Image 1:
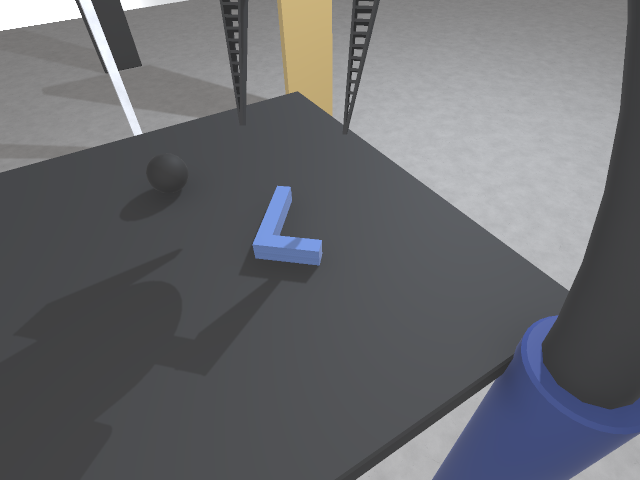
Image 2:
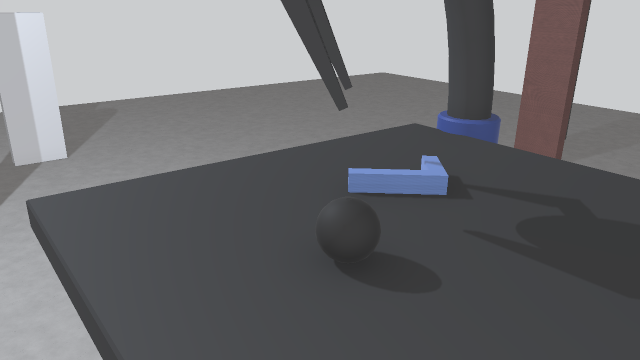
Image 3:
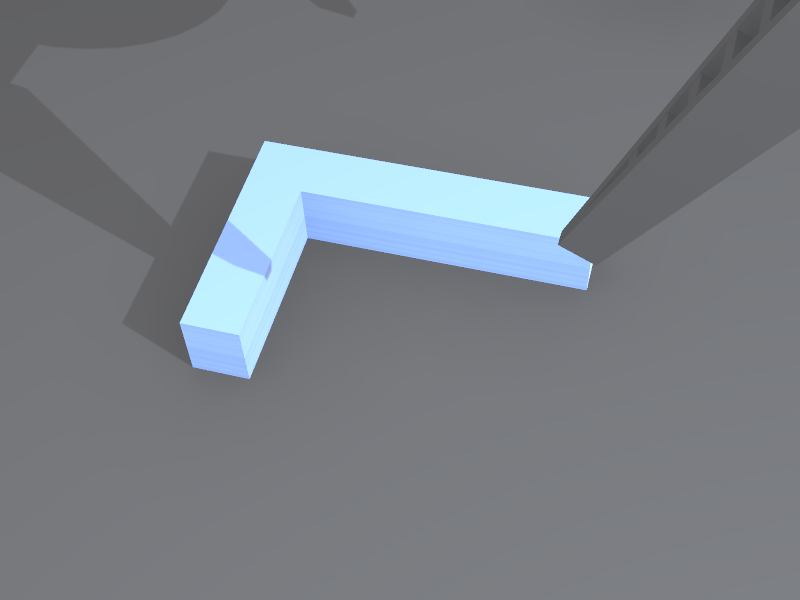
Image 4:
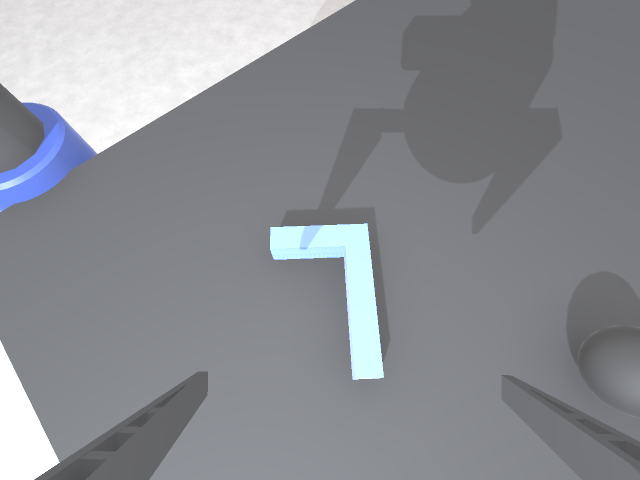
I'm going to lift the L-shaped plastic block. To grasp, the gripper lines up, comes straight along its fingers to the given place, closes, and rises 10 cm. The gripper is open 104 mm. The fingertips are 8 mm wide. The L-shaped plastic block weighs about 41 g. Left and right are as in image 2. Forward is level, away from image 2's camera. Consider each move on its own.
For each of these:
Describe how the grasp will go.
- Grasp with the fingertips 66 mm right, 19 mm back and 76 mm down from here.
It's held firmly, and lifts cleanly.
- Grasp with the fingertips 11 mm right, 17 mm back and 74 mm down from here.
It's held firmly, and lifts cleanly.
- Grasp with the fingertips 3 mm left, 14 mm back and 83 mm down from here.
The fingers miss it, and close on air.
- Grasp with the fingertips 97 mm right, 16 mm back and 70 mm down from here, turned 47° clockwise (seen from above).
It slips out as the fingers close.
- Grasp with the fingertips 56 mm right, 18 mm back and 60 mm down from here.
The fingers miss it, and close on air.
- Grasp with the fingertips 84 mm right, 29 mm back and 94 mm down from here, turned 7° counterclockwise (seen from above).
A finger hits the table on the way in.
